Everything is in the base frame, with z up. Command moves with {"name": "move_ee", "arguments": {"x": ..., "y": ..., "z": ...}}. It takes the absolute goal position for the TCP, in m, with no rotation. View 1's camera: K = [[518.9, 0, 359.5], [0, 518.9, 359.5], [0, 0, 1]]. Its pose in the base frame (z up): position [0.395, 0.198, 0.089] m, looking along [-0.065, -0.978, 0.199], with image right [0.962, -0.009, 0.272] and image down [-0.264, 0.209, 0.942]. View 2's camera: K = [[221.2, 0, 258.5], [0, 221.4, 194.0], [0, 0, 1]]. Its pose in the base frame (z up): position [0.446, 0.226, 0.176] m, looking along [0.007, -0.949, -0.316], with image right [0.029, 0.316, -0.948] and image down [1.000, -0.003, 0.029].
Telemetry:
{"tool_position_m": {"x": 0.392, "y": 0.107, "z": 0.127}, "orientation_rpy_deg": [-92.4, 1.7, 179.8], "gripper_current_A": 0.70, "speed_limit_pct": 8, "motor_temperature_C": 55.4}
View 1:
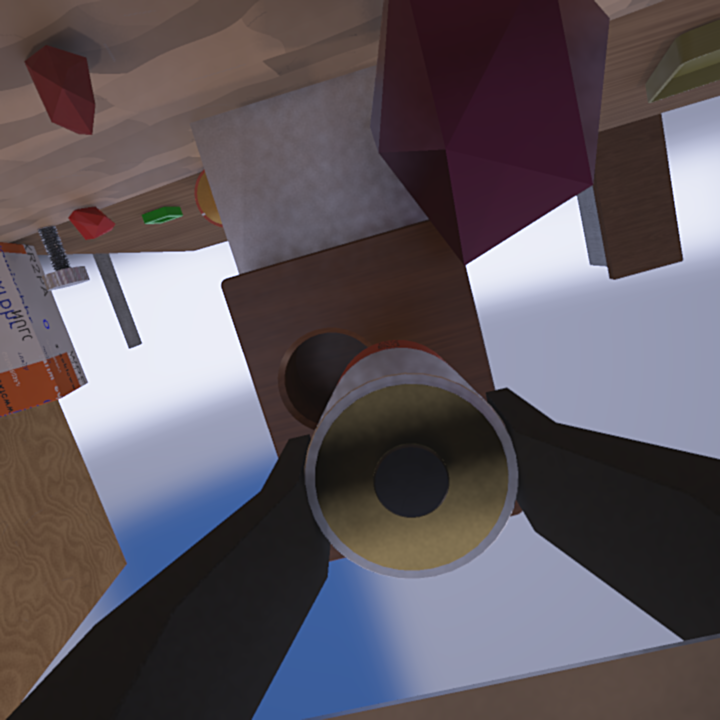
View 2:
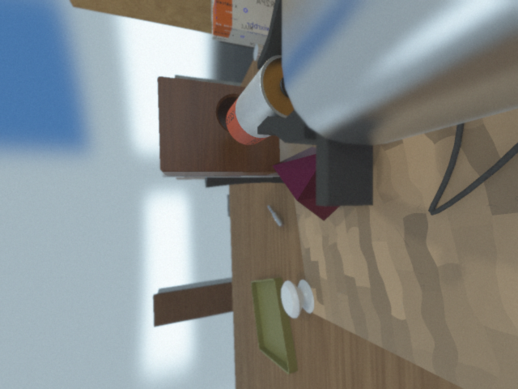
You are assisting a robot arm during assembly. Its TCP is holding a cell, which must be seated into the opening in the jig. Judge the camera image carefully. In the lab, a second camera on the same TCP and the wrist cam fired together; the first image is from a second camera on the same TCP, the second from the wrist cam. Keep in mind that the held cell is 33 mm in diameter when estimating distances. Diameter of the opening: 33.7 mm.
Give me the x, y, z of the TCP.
{"x": 0.392, "y": 0.107, "z": 0.127}

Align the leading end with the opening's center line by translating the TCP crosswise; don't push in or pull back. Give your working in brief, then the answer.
Now at {"x": 0.392, "y": 0.107, "z": 0.127}
Move by {"x": -0.021, "y": 0.000, "z": -0.001}
x: 0.392 - 0.021 = 0.371
y: 0.107 + 0.000 = 0.107
z: 0.127 - 0.001 = 0.126
So: {"name": "move_ee", "arguments": {"x": 0.371, "y": 0.107, "z": 0.126}}
